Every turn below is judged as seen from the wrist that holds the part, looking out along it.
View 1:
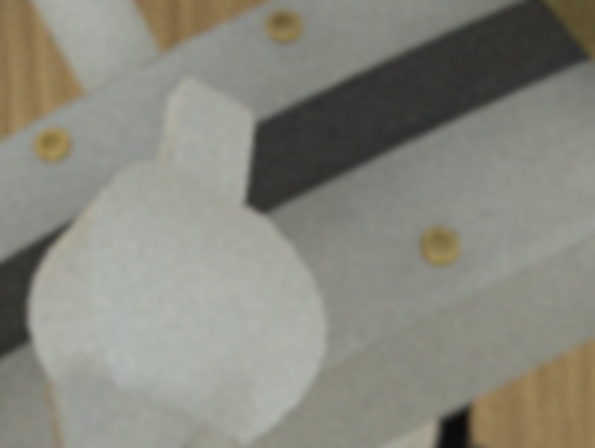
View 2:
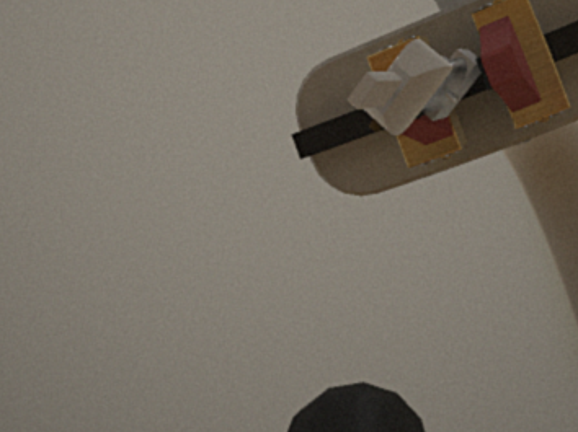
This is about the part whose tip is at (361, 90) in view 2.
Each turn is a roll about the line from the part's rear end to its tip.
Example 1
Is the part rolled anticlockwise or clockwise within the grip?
clockwise

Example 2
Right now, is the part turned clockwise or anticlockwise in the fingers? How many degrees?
clockwise, 30 degrees
